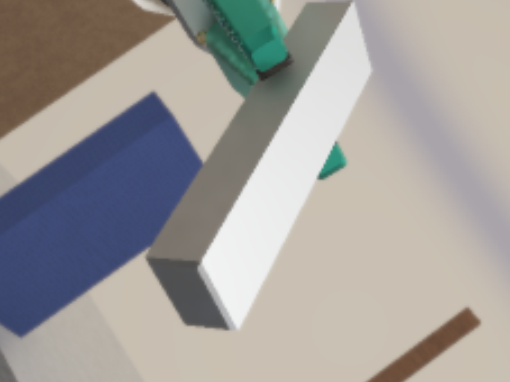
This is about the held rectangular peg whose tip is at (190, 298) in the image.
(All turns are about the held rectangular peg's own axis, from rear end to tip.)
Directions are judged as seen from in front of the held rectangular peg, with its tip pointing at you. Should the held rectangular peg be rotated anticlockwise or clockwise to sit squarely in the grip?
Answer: anticlockwise
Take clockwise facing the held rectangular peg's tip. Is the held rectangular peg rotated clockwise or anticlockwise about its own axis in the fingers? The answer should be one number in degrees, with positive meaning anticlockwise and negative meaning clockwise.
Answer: -11.0
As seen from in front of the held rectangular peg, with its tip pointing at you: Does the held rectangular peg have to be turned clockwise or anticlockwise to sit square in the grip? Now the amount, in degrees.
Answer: anticlockwise, 11.0°
